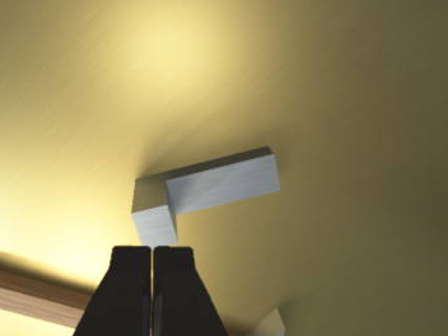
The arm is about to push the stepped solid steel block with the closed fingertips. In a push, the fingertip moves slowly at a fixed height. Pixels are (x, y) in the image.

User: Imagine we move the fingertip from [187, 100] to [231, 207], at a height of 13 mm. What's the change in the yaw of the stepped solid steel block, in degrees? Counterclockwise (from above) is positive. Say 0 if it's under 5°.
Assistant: -51
